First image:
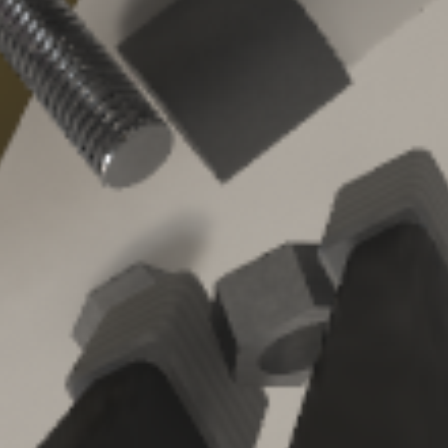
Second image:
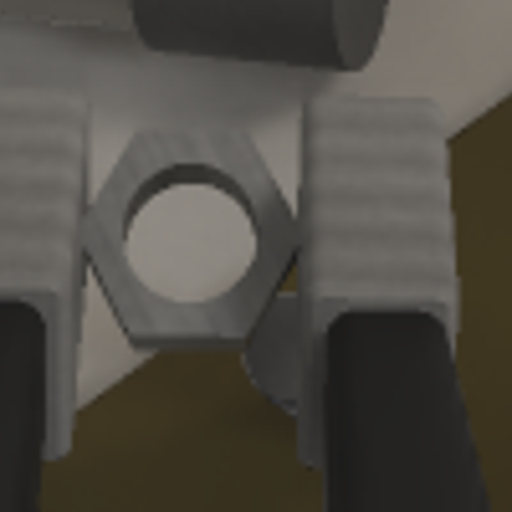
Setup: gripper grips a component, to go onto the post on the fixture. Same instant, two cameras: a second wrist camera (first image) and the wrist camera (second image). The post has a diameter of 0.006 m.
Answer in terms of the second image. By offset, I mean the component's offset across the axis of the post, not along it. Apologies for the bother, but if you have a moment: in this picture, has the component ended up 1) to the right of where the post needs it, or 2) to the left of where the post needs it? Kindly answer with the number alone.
2

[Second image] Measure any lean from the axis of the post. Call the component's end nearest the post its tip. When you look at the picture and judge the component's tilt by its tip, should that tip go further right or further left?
The tip should go further right.

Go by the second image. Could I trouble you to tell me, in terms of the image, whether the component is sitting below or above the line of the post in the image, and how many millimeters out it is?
Above, 2.3 mm

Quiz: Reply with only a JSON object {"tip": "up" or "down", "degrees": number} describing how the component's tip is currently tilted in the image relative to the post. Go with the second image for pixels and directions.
{"tip": "up", "degrees": 3}
